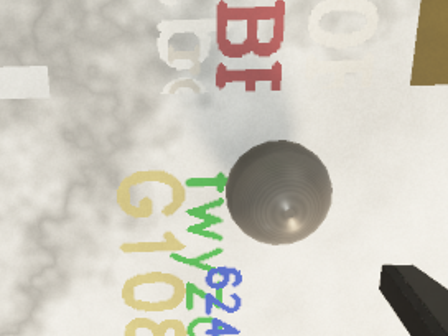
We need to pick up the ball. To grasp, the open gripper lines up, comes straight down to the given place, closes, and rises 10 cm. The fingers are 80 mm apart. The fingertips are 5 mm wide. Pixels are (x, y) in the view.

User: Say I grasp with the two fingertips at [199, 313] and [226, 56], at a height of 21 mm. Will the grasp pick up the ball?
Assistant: No.
